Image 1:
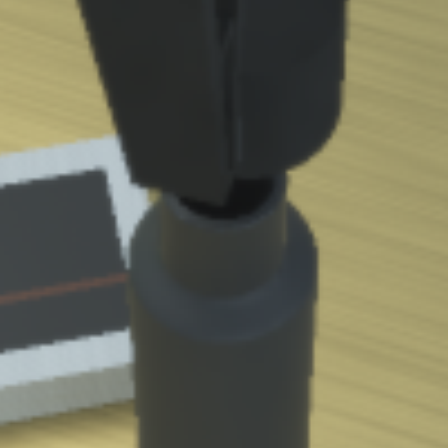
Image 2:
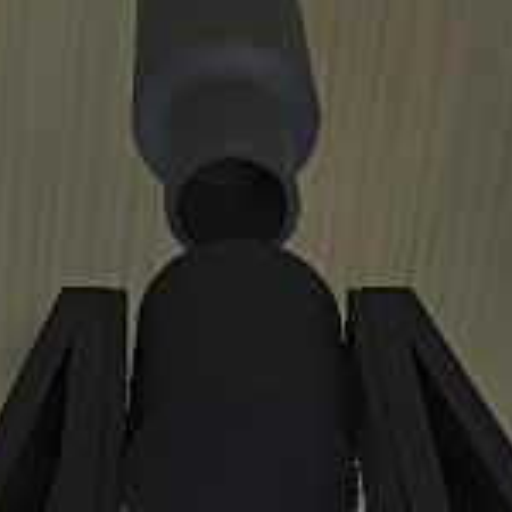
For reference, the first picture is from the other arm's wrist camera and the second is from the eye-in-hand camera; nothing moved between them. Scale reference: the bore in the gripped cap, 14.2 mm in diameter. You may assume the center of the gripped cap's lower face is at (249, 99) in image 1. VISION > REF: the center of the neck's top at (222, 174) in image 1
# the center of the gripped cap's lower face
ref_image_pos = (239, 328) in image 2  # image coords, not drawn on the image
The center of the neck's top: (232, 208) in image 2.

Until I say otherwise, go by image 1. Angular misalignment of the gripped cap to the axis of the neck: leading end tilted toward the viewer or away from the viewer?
Away

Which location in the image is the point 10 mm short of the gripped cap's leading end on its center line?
(249, 37)

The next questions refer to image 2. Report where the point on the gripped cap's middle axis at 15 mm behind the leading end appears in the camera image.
(239, 465)

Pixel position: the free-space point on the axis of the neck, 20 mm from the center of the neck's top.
(243, 357)

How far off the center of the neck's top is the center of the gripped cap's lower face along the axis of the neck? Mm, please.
13.3 mm

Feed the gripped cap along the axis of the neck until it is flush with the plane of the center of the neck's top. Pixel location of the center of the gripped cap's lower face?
(232, 232)

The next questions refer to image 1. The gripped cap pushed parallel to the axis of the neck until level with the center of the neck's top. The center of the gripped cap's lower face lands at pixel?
(248, 180)

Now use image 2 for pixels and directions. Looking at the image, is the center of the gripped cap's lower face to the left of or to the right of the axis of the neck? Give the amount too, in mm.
Left, 0.2 mm
